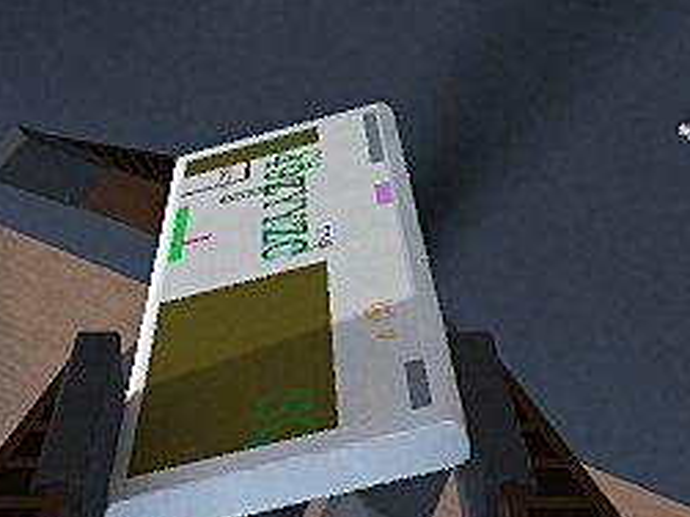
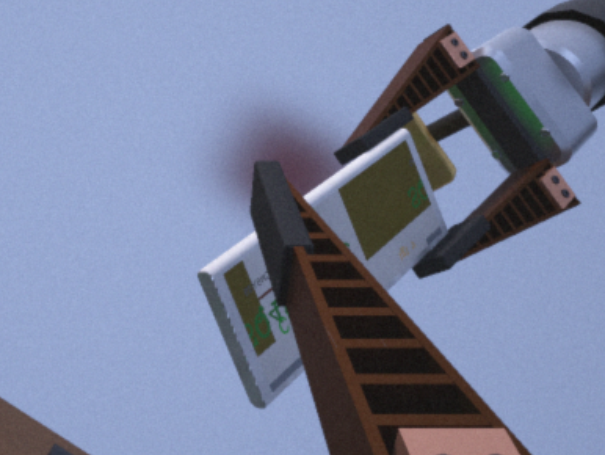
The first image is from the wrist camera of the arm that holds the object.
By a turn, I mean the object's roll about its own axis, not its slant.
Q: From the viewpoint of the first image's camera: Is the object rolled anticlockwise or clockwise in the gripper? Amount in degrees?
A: Anticlockwise, 16 deg
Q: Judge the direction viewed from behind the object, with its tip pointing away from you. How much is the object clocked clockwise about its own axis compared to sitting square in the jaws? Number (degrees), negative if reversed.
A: -16
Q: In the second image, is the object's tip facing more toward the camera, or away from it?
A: Toward
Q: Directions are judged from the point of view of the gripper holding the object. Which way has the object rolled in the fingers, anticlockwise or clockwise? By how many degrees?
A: Anticlockwise, 16 deg
